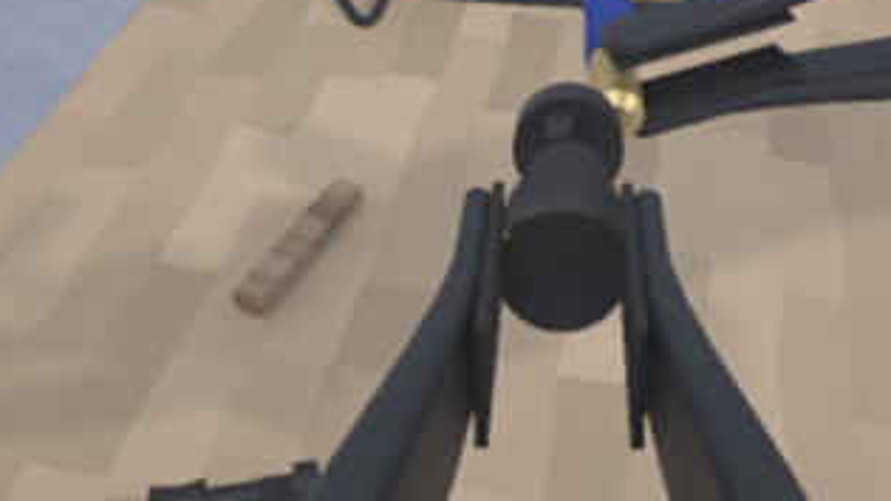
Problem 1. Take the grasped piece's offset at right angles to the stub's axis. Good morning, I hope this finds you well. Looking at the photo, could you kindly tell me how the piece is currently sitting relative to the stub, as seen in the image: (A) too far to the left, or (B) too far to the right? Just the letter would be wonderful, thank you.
A

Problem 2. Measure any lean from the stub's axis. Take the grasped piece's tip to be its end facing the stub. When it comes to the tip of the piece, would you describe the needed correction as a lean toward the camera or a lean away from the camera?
Toward
